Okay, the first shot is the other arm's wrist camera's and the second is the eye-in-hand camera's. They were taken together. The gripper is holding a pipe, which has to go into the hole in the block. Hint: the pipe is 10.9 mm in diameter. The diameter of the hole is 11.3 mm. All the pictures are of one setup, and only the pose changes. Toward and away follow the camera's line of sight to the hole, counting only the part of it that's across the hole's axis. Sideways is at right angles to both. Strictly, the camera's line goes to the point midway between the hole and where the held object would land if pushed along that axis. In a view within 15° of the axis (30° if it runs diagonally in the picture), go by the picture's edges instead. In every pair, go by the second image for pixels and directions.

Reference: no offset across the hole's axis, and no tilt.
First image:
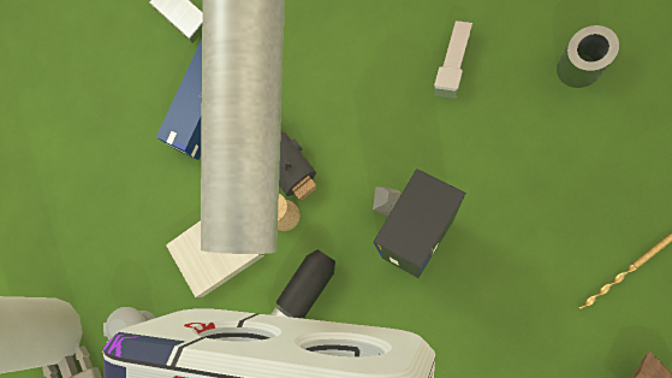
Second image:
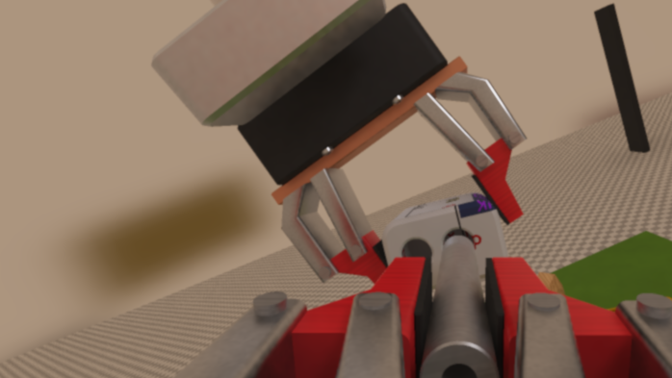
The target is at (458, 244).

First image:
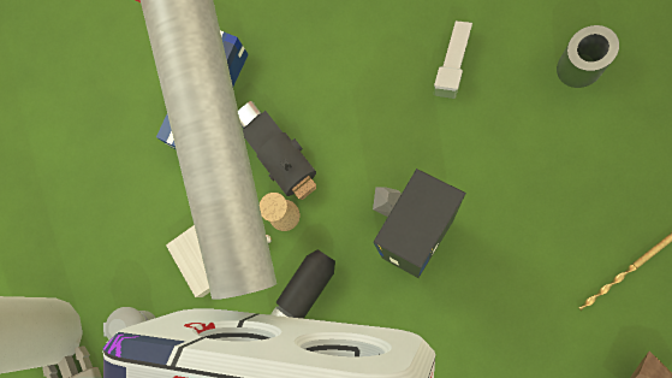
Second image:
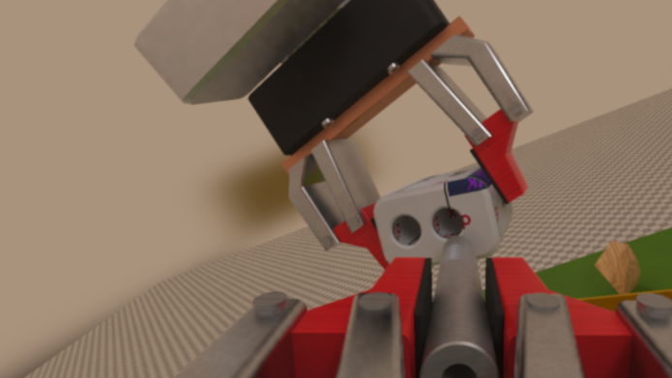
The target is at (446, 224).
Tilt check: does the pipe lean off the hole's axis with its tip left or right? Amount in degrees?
left, 13 deg

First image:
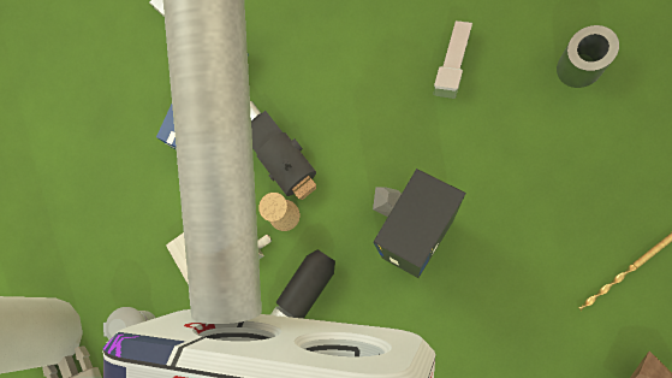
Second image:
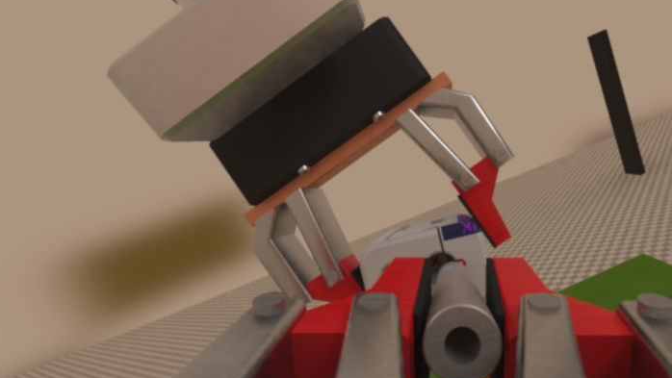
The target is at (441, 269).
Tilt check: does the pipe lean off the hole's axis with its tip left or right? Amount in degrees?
left, 1 deg

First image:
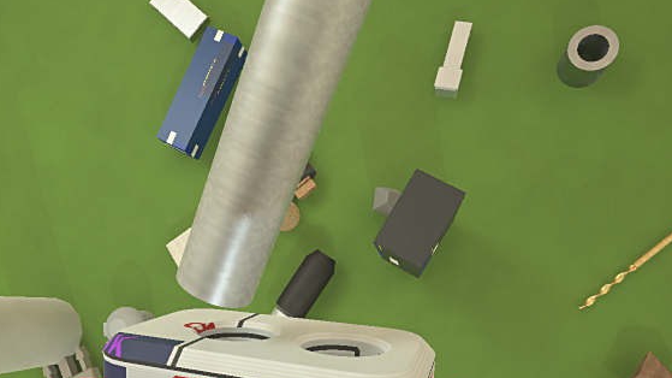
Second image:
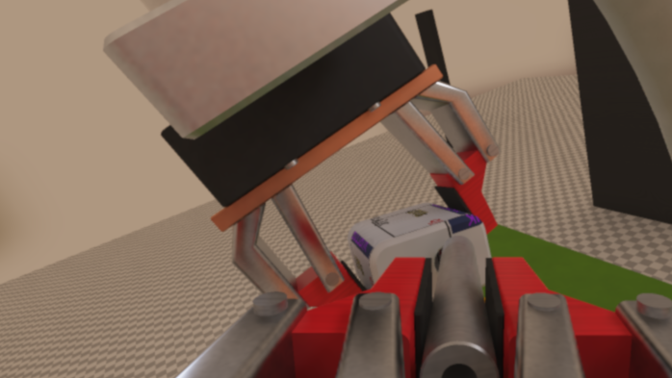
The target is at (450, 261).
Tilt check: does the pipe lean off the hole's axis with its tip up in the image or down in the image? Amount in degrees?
up, 11 deg

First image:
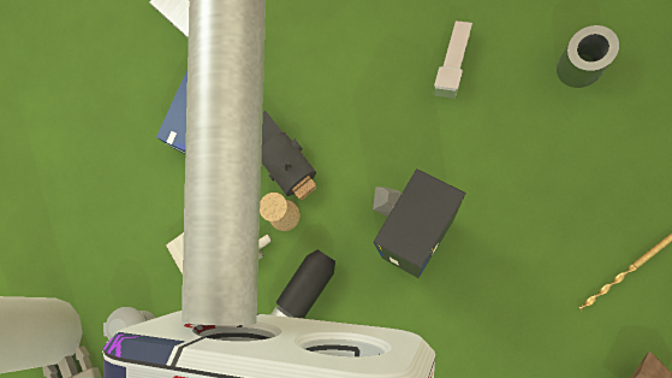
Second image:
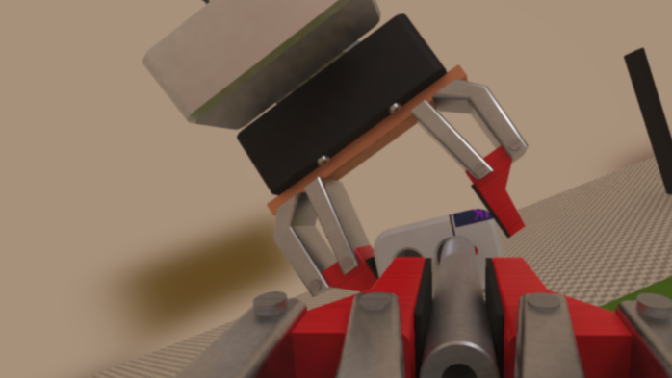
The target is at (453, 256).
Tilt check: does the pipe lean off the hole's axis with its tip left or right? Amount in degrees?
left, 4 deg

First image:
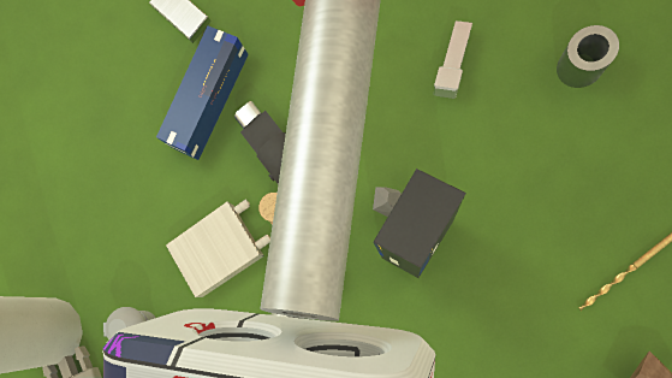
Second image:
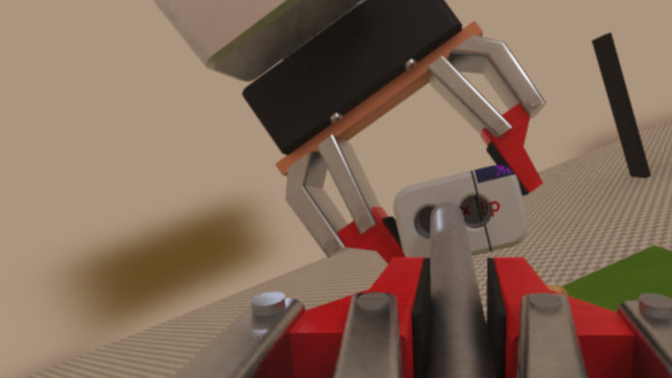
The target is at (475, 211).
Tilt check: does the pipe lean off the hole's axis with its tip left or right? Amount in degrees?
left, 3 deg
